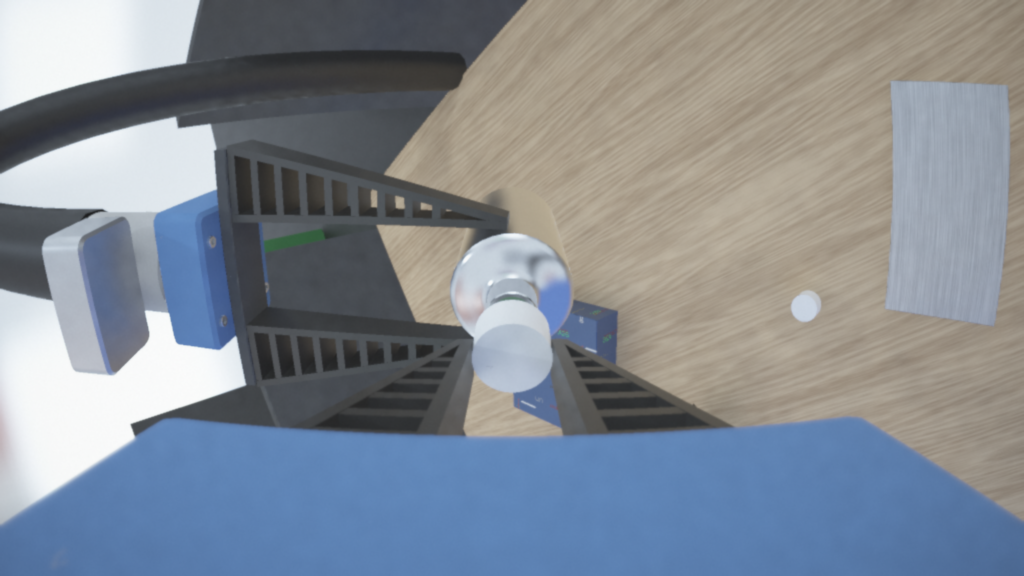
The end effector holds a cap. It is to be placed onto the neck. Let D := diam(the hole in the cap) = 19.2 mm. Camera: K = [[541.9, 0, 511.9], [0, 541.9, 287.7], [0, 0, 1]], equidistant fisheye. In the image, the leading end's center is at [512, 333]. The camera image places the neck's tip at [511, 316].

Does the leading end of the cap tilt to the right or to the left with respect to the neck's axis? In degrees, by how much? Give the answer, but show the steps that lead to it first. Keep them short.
Leading end at [512, 333]
10 mm back along its center line: [512, 350]
If it were straight, that would be at [512, 348]
The difference has a component of 0.1 px to the right
At about 3.56 px/mm, that's 0.1 / 3.56 = 0.0 mm
Its rear end leans asin(0.0 / 10) = 0° that way
Answer: 0°

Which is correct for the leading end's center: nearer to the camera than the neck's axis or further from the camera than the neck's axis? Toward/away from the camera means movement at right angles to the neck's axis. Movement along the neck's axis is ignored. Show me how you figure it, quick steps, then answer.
Leading end at [512, 333], neck at [511, 316]
Gap along the axis ≈ 18.9 mm
Pushed straight on, it lands at [512, 308]
Its miss has a component of 9.0 px nearer to the camera
Scale that way ≈ 2.77 px/mm
Offset = 9.0 / 2.77 = 3.2 mm
Answer: nearer

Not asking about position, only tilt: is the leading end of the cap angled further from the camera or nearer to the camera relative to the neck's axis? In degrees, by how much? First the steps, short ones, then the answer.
If it were straight, the cap would be seen about 26° from end-on
It's seen about 29° from end-on
Its rear end leans 29 - 26 = 3° further from the camera, so its leading end points nearer to the camera
Answer: nearer, 3°
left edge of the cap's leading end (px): [475, 333]
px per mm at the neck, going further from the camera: 2.7
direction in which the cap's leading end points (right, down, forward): [0.00, -0.41, 0.91]
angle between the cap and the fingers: 17°
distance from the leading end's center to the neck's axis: 3.2 mm
